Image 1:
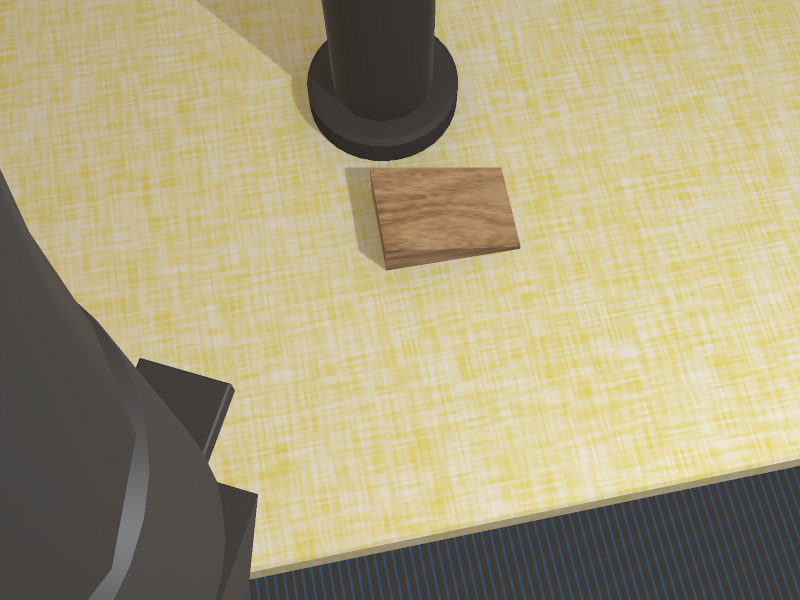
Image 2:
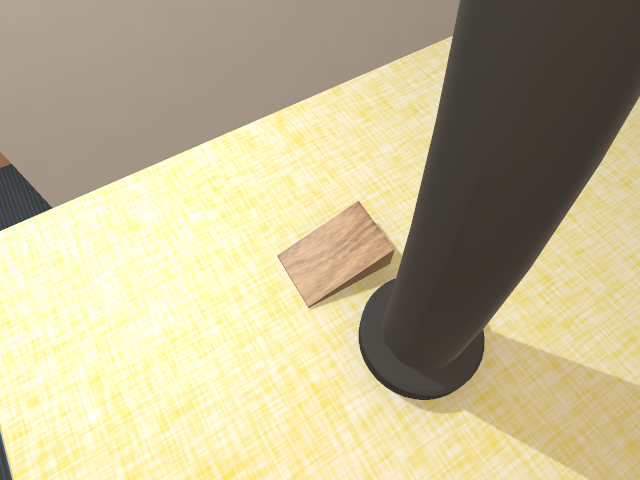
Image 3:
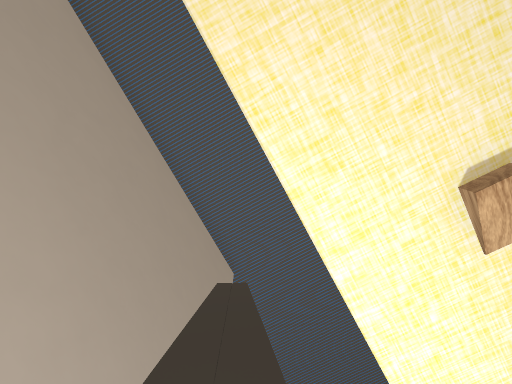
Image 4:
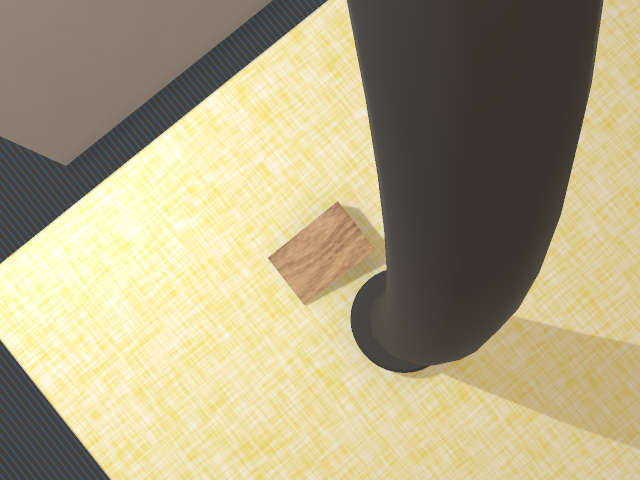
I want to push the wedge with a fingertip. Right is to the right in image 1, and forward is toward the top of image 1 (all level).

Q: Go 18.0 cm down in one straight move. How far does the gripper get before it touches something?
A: All the way
